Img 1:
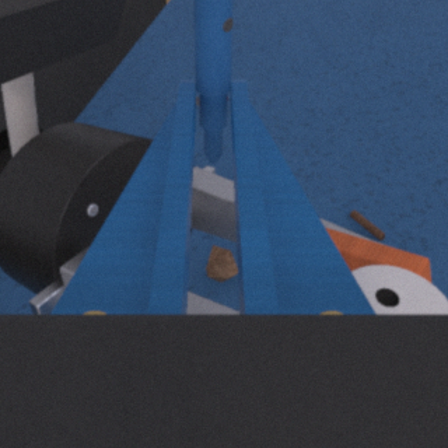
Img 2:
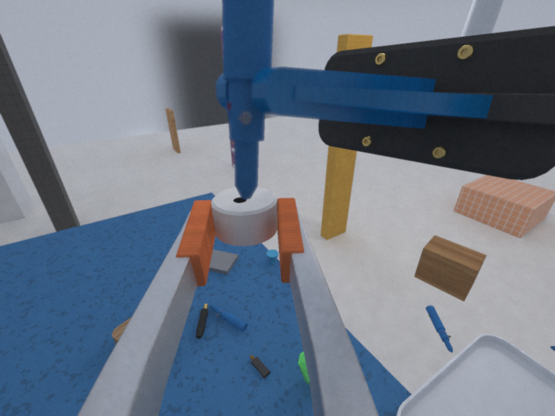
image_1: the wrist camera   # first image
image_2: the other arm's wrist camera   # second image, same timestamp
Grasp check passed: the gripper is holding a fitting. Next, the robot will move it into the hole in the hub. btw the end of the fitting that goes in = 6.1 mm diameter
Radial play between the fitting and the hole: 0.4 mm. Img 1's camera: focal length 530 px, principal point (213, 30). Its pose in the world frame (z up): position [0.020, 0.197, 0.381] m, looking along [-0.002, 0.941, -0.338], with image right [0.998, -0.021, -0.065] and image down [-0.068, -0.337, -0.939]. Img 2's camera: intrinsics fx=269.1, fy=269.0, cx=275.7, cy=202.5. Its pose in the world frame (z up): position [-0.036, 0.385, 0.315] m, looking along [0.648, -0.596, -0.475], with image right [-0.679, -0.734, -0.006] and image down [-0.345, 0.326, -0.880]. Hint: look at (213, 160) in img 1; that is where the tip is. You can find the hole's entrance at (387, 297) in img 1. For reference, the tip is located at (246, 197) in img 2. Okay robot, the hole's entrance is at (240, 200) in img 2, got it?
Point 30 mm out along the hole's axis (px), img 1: (396, 215)
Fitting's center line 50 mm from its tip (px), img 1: (213, 25)
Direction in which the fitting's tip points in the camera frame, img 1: [0.00, 0.89, 0.46]
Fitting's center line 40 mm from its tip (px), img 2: (248, 25)
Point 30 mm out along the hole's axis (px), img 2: (235, 141)
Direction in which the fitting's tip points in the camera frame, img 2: [-0.05, 0.94, 0.35]
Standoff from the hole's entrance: 28.1 mm
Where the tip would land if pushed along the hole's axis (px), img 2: (251, 278)
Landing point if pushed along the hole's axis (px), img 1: (215, 228)

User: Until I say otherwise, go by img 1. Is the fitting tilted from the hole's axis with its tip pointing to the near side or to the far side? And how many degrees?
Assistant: Far side, 6 degrees

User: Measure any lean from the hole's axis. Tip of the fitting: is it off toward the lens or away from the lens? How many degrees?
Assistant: Away from the lens, 6°

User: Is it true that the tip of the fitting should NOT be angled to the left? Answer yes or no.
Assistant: yes

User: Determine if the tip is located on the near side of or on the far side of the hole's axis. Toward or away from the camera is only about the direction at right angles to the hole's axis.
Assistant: Far side

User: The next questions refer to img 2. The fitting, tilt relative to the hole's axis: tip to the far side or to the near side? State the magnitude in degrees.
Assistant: Near side, 5 degrees

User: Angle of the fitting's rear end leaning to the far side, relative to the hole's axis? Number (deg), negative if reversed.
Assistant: 5

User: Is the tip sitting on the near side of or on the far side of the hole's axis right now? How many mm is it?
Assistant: Near side, 58.7 mm
